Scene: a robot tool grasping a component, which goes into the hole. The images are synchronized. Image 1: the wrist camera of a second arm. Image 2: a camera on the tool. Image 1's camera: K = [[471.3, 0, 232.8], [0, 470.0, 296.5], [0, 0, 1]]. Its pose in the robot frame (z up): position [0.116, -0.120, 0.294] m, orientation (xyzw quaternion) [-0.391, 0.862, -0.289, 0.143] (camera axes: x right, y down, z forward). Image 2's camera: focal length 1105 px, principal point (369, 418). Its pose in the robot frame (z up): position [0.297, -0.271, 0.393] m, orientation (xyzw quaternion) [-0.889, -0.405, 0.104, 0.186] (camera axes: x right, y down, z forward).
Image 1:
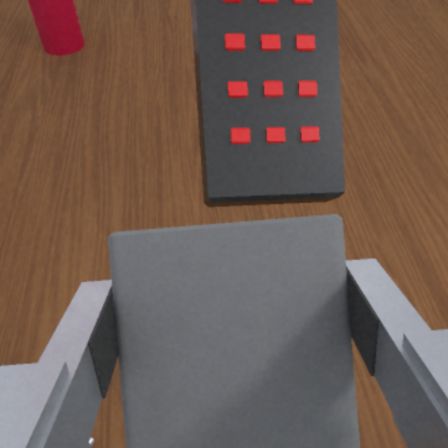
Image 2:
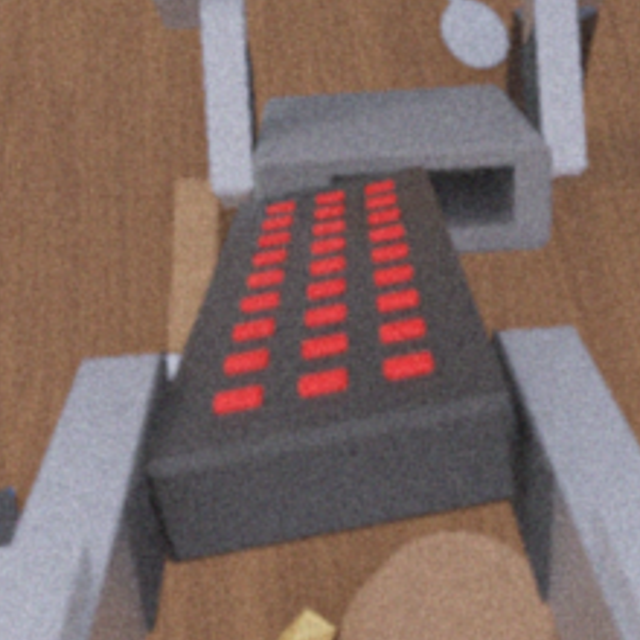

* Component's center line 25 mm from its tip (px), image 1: (268, 112)
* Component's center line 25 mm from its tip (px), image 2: (337, 241)

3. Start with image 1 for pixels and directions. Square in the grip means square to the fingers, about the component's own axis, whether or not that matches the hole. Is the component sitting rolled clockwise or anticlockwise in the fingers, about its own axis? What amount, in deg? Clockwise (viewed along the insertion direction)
9 degrees anticlockwise
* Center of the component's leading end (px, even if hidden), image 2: (337, 211)
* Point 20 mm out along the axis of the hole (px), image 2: (432, 227)
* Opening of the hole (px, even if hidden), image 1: (210, 228)
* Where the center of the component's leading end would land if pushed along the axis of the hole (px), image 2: (337, 203)
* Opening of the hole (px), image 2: (423, 200)

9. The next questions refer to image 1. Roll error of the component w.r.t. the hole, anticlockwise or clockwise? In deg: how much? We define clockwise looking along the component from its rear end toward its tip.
9 degrees anticlockwise

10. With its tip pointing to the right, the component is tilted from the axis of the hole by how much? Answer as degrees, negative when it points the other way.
-1
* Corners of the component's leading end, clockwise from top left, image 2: (247, 206), (418, 170), (426, 216), (259, 251)
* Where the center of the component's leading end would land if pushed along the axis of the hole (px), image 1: (274, 223)

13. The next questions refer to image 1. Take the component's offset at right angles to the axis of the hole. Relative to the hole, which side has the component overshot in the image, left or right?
Right

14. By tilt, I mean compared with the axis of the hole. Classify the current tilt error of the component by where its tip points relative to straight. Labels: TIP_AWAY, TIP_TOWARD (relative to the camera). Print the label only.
TIP_AWAY

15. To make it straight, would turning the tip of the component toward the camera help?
Yes
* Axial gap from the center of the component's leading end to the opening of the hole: 6 mm
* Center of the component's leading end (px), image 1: (273, 202)

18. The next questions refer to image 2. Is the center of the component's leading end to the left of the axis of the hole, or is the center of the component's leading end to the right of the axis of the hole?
Left

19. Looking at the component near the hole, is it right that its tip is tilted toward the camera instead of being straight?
No

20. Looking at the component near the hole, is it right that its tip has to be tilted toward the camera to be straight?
Yes
